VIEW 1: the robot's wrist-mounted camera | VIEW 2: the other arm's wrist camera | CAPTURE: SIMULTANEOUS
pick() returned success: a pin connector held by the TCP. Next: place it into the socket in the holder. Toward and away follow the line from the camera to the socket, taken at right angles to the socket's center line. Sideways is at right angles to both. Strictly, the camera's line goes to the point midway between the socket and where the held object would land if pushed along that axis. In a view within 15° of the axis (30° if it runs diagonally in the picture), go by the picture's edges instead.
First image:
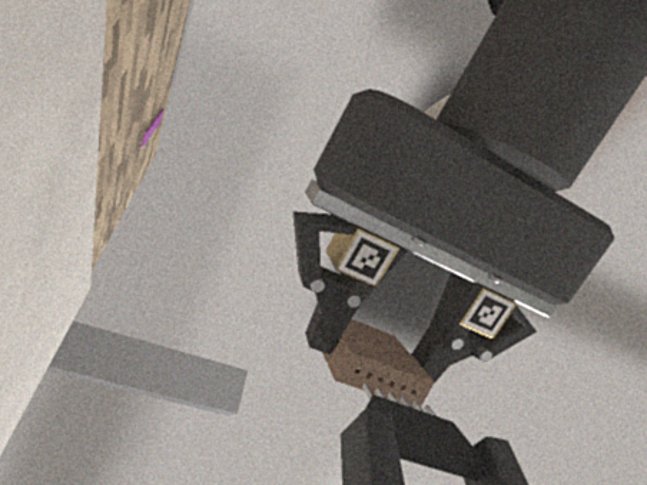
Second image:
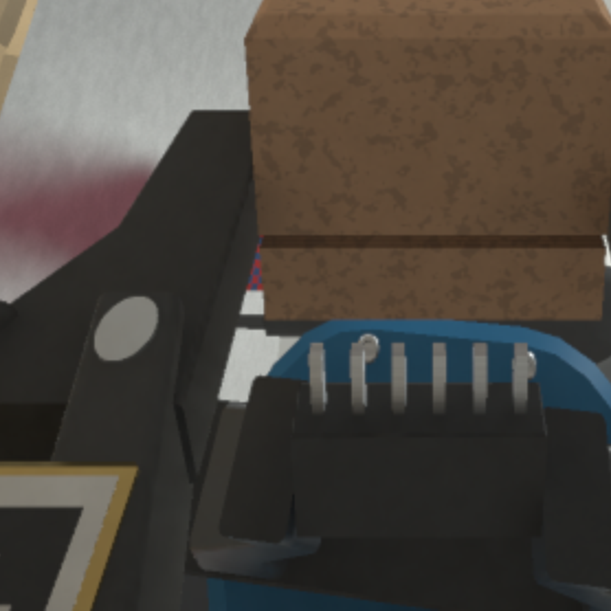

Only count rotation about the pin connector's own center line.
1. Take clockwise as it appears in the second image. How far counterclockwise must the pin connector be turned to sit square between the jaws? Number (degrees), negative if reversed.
-6
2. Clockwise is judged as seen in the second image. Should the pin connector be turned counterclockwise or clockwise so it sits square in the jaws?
clockwise
